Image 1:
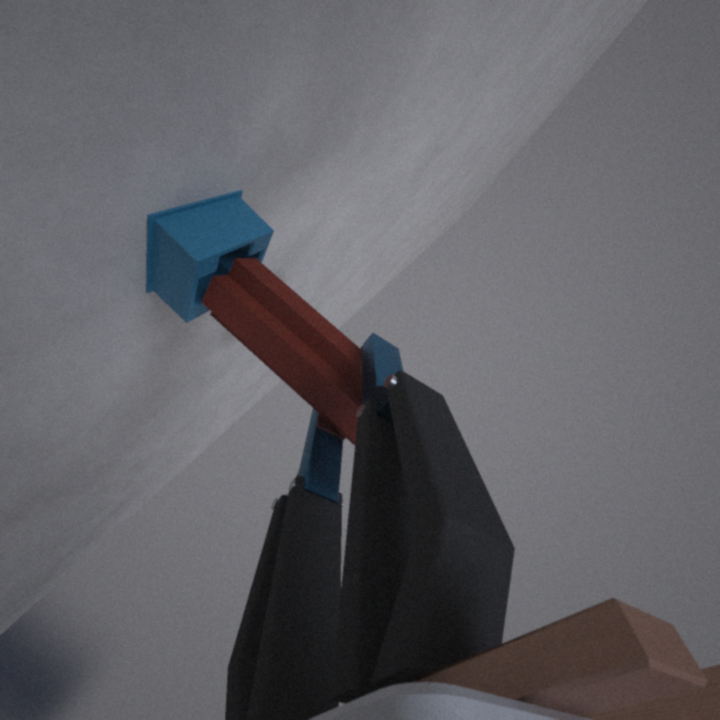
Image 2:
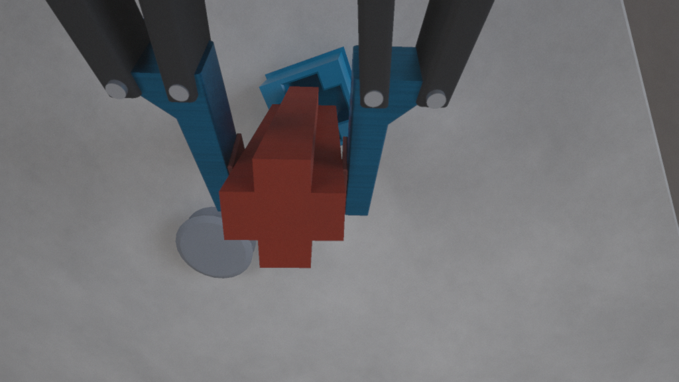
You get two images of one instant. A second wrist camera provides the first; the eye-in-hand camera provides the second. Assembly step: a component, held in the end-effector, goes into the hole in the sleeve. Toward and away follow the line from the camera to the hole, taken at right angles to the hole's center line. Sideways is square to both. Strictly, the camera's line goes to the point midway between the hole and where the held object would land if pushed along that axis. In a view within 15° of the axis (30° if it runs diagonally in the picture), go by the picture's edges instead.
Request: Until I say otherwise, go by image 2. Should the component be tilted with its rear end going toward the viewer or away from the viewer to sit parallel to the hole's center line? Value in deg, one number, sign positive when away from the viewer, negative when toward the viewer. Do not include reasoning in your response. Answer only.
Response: 7
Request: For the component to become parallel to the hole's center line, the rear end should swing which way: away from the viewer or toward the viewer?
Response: Away
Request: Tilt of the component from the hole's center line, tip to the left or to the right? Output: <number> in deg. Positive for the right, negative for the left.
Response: -4
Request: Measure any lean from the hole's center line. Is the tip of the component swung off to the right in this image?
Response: No.
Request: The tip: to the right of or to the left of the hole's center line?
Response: Left
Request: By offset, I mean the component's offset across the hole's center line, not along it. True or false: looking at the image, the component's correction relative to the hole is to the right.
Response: True
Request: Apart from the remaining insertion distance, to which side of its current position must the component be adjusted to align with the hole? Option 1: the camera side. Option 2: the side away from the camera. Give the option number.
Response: 1
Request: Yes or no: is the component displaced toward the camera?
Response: No
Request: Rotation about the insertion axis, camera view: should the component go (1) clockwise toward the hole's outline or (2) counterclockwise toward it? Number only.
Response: 2
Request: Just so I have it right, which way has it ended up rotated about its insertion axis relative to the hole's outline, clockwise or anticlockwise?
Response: Clockwise
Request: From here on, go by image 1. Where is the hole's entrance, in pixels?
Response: (230, 277)
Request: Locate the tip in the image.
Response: (232, 286)
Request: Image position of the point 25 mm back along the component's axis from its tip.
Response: (269, 319)
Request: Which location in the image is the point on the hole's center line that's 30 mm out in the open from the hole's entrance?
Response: (275, 321)
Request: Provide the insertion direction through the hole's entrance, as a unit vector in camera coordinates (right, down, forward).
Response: [-0.72, -0.70, -0.02]
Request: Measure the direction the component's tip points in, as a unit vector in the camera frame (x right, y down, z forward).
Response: [-0.75, -0.65, 0.10]
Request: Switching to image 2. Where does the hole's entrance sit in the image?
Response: (312, 113)
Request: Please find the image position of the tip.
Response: (304, 118)
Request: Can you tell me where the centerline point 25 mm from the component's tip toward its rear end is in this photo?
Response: (301, 131)
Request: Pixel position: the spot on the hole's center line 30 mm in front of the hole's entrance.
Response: (303, 133)
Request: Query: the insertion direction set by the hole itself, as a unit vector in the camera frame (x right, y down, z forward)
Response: [0.08, -0.48, 0.87]
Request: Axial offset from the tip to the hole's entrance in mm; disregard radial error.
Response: 2.4 mm
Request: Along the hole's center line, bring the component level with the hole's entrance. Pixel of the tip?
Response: (305, 117)
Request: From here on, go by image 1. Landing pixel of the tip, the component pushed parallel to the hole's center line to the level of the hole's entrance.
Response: (229, 282)
